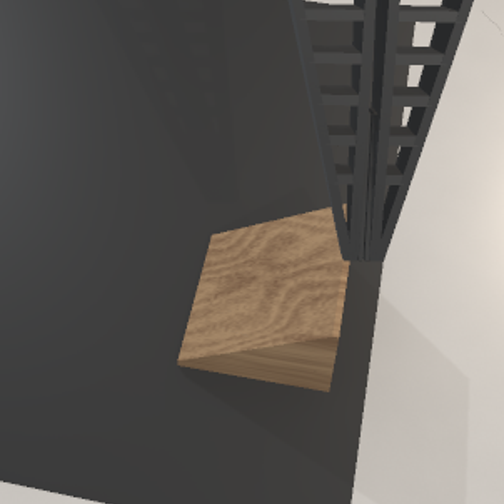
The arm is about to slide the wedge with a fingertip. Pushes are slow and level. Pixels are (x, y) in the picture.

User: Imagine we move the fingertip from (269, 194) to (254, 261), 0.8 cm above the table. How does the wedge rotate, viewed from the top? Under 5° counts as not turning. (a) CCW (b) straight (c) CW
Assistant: a
